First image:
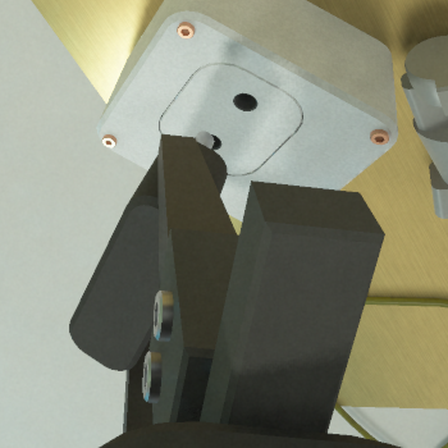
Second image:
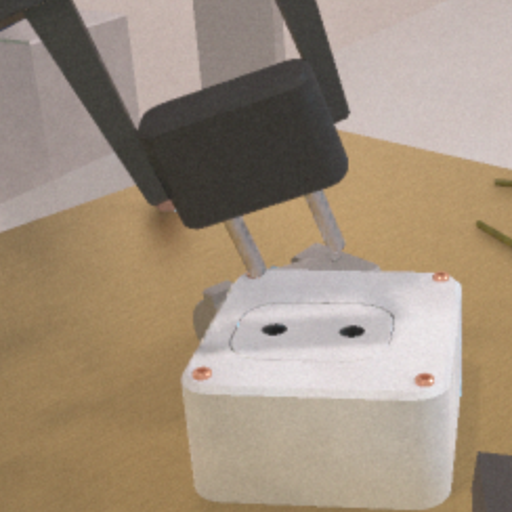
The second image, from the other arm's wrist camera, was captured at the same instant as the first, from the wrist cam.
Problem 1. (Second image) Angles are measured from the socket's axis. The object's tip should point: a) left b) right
a

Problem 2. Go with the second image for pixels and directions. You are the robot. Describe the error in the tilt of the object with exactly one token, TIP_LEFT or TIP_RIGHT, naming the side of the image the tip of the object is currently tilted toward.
TIP_RIGHT

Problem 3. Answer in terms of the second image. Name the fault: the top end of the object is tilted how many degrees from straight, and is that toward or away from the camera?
8 degrees toward the camera

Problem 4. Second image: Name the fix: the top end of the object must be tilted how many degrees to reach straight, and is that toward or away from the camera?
8 degrees away from the camera

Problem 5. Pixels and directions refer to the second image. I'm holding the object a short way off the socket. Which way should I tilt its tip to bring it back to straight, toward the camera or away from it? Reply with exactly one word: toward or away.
toward

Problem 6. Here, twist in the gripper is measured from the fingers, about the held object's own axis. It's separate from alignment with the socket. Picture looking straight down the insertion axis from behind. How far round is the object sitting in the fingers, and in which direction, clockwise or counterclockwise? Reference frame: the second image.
15° clockwise

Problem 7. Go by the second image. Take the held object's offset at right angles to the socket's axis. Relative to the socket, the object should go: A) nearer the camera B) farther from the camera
B

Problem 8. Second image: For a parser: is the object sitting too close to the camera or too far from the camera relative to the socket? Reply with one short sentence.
It is too close to the camera.

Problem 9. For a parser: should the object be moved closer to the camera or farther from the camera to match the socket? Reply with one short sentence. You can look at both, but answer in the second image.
It should be moved farther from the camera.

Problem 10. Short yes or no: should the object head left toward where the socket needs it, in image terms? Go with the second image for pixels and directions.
No

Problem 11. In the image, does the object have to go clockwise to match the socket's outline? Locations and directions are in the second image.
Yes.
